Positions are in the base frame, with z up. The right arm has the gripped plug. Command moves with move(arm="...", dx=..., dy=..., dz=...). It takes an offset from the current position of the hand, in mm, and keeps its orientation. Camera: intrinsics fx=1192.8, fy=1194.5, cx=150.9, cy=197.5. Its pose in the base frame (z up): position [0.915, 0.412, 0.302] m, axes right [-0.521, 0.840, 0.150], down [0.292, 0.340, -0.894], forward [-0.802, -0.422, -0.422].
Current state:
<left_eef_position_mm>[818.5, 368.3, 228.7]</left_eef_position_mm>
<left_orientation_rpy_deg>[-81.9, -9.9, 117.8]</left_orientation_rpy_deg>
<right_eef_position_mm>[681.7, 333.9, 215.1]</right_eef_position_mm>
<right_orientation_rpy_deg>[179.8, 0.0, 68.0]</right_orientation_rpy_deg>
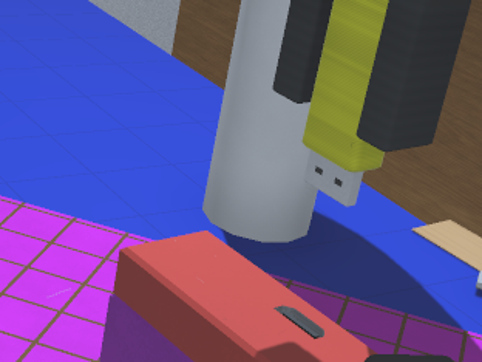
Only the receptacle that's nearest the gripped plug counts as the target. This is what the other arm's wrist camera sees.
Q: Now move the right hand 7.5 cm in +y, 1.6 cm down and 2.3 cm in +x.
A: move(arm="right", dx=23.0, dy=75.0, dz=-16.0)
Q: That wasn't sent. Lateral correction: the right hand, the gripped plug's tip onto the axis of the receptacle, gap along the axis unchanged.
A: move(arm="right", dx=0.1, dy=0.2, dz=0.0)
